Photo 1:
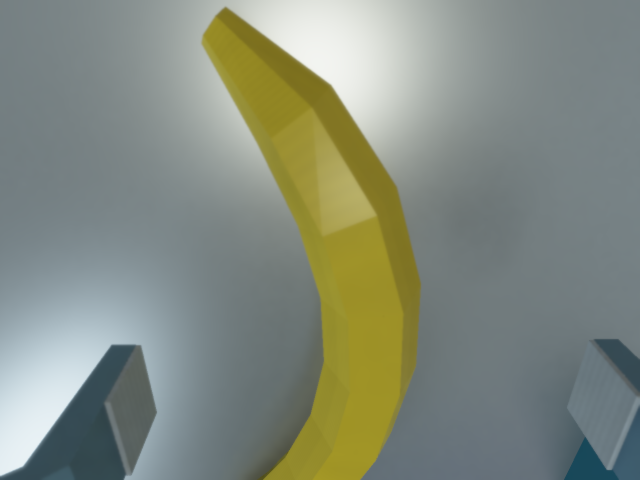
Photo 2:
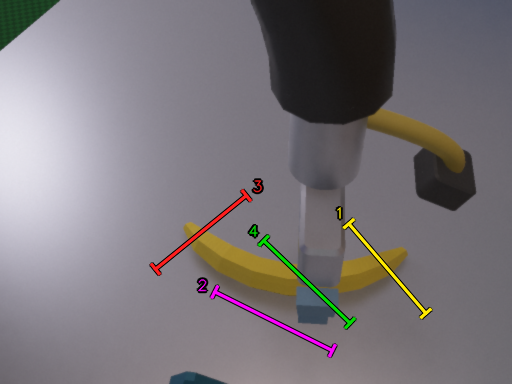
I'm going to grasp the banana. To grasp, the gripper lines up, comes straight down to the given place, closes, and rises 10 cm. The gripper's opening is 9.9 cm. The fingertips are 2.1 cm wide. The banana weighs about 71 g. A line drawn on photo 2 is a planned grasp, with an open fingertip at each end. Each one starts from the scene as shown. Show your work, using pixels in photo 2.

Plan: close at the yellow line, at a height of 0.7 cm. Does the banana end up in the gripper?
Open fingertips: [348, 223] and [425, 313]
Way in: clear.
The fingers overlap it by 1.3 cm from their tips.
Width at the pads: 2.3 cm
Once gripped, the pads press on it about 5° from head-on.
Weight: about 71 g
Center of mass: [289, 268], 7.3 cm horizontally from the middle of where it's gripped
The pads can hold that.
Answer: Yes.

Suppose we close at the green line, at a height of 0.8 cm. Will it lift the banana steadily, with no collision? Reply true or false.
Open fingertips: [263, 240] and [350, 323]
Way in: clear.
The fingers overlap it by 1.6 cm from their tips.
Width at the pads: 5.4 cm
Once gripped, the pads press on it head-on.
Weight: about 71 g
Center of mass: [289, 268], 1.7 cm horizontally from the middle of where it's gripped
The pads can hold that.
Answer: true
